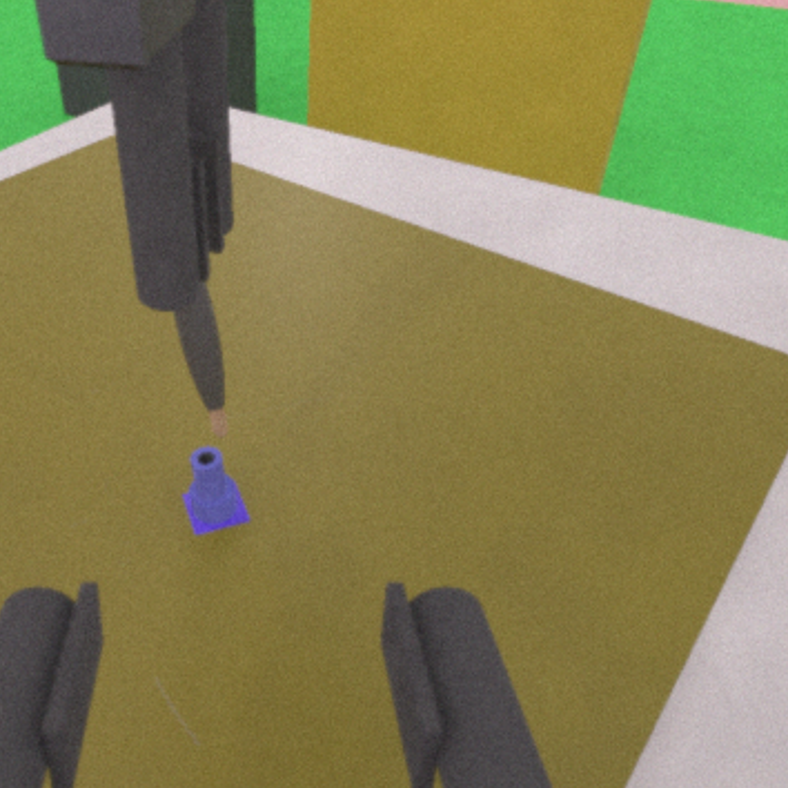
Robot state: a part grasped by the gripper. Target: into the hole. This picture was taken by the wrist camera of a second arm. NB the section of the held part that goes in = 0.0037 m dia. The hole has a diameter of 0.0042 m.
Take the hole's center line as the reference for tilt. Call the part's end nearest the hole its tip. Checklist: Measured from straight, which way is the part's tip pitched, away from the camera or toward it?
The tip is pitched 5° away from the camera.
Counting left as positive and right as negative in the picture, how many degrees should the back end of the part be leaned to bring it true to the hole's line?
-3°
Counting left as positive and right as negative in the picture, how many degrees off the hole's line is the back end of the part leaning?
3°
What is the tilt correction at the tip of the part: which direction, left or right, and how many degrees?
Left, 3°
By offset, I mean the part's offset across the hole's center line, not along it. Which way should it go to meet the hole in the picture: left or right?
Left
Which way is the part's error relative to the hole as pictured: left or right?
Right
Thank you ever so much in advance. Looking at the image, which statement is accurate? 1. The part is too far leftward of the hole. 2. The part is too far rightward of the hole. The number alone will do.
2
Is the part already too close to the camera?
Yes
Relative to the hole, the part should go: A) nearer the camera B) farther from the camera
B
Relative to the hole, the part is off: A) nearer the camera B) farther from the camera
A
